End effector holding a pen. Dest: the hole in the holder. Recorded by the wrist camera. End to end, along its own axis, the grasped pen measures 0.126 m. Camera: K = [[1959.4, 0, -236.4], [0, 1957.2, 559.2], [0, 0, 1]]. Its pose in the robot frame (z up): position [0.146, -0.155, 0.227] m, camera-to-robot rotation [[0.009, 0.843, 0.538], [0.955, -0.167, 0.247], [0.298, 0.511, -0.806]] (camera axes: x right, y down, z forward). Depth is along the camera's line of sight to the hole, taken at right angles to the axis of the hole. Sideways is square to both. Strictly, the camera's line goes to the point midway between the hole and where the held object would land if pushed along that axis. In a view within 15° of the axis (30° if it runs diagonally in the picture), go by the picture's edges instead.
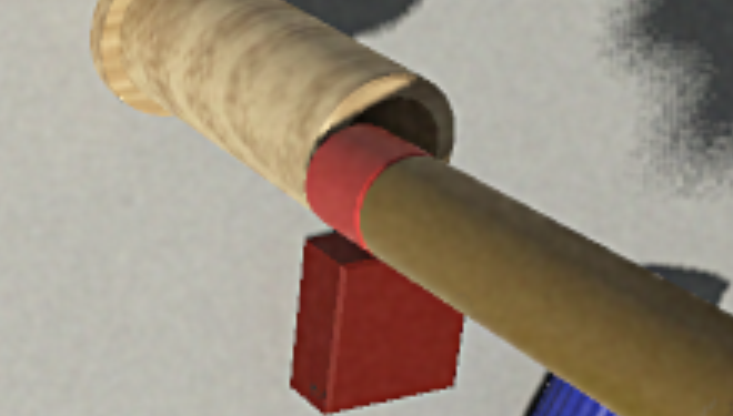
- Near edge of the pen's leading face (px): (319, 154)
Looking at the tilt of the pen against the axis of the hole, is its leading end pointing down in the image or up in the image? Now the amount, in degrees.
1 degree down
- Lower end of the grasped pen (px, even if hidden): (350, 174)
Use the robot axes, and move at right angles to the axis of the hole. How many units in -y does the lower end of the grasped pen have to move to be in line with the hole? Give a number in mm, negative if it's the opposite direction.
-4.8
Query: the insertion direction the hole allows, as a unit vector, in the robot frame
[0.00, 0.00, -1.00]
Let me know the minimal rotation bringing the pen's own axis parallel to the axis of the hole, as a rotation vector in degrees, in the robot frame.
[-7, 6, 0]
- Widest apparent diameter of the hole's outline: 129 px
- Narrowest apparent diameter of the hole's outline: 94 px
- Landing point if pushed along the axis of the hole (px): (340, 167)
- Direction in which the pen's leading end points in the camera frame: [-0.18, -0.44, 0.88]
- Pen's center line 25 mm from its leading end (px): (480, 251)
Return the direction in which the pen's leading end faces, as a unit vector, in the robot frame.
[0.10, 0.12, -0.99]
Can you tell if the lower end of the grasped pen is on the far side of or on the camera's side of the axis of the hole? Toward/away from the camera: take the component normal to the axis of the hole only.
Camera's side
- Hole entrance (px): (384, 156)
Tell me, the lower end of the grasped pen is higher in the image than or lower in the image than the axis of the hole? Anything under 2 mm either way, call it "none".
Lower
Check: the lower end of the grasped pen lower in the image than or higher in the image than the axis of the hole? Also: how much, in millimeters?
3.1 mm lower
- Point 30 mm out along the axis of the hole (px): (578, 277)
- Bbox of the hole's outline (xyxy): [329, 97, 438, 214]
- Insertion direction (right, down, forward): [-0.30, -0.51, 0.81]
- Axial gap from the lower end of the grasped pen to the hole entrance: 1.8 mm
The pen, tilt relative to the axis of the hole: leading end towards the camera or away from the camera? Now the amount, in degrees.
9 degrees away
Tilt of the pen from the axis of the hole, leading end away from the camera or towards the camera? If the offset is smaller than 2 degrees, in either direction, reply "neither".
Away
